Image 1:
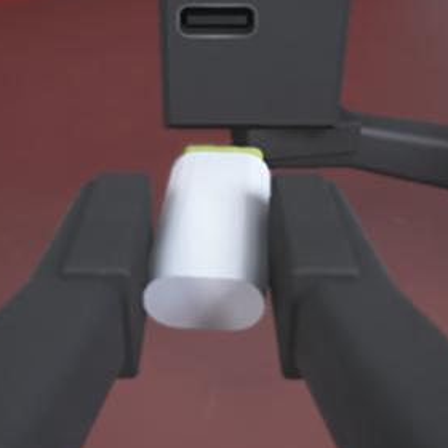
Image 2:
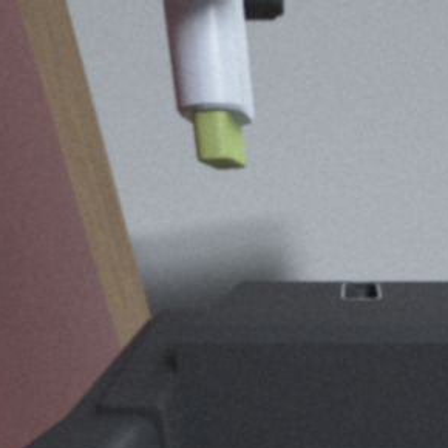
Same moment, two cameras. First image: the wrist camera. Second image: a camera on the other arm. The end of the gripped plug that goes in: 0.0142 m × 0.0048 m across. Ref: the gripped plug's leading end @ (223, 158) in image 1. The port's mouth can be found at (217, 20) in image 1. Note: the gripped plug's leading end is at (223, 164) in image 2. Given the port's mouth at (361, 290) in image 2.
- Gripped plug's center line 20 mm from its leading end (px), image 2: (206, 16)
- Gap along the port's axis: 0.0190 m
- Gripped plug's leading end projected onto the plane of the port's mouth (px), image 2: (231, 291)
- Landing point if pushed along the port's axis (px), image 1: (221, 122)
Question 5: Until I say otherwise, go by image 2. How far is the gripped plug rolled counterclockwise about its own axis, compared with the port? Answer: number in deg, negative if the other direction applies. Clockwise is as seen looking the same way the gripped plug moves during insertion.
0
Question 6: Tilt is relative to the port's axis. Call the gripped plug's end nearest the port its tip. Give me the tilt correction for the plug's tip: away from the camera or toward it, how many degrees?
Away from the camera, 5°
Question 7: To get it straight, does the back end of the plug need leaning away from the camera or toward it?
Toward the camera
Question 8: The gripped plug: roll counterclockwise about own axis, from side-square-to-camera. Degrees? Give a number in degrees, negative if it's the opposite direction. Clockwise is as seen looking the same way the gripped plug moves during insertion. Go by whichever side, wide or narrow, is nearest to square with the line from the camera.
-11
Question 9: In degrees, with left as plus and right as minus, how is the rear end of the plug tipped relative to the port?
+4°
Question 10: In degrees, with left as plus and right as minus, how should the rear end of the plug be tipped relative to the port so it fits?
-4°
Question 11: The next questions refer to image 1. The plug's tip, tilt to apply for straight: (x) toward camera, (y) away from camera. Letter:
y
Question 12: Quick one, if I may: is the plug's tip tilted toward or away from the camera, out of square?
Toward
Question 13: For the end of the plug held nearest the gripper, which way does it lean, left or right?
left
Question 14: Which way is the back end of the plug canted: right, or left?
It's canted left.
